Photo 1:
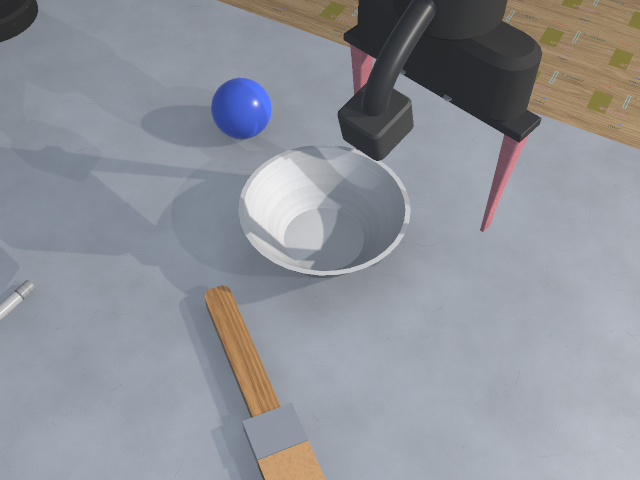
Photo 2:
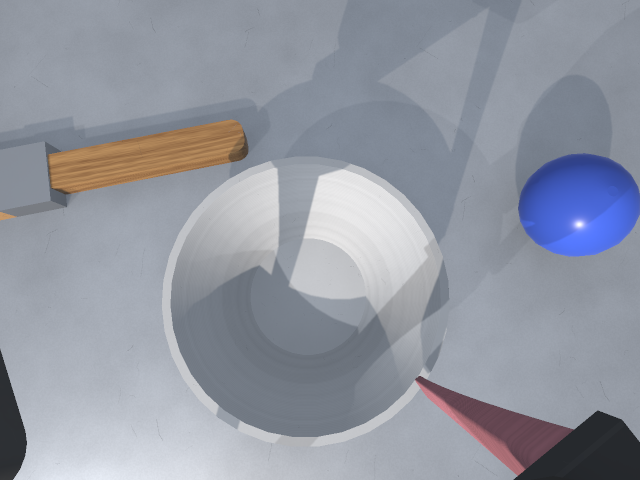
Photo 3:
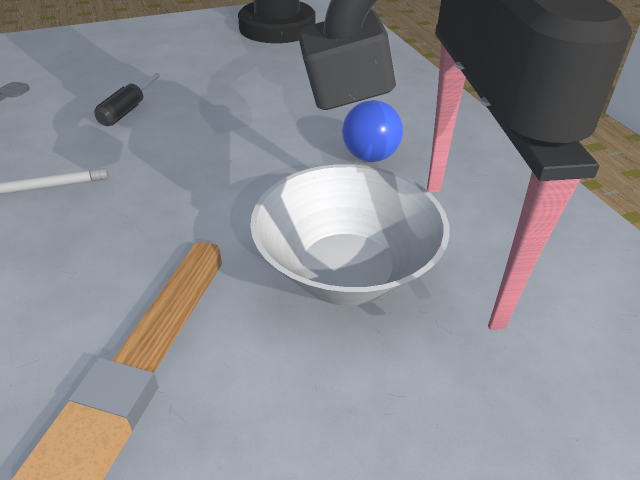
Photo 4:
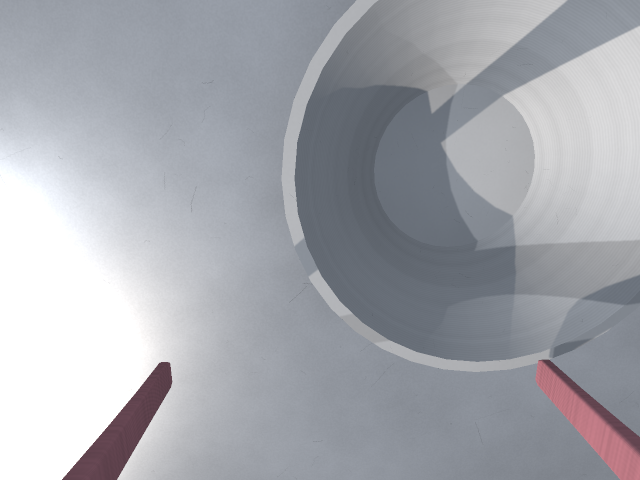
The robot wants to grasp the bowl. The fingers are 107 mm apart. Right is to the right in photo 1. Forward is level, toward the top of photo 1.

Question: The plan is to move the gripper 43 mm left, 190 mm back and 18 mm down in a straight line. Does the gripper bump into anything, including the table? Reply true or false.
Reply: true
